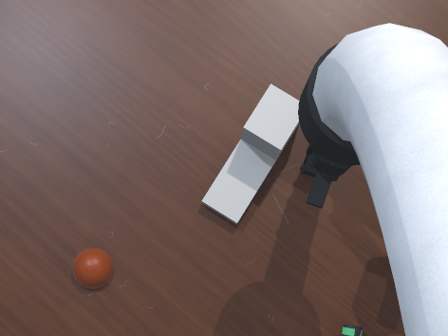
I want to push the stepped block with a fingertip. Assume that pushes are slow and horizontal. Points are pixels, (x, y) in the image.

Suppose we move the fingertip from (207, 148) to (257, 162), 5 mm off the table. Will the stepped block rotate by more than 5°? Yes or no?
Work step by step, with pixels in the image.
In the image, it goes mostly right.
The center of mass is at (264, 138). Projected to the push's height, it's at (263, 143).
The push's line passes below the center of mass.
Pushing right, below the center of mass, turns it counterclockwise.
Answer: Yes
